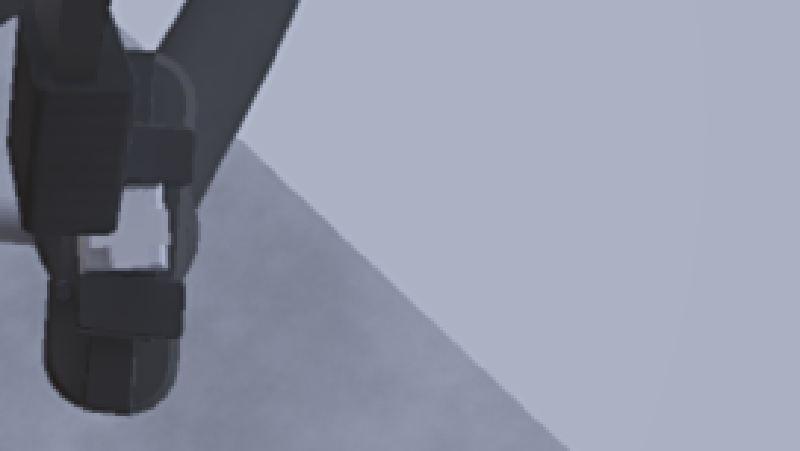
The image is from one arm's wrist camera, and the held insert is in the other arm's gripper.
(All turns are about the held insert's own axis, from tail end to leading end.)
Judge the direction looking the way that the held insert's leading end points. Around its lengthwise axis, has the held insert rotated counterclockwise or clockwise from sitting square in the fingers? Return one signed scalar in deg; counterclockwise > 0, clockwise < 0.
-7.6
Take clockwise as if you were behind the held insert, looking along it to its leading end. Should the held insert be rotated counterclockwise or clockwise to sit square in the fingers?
Counterclockwise
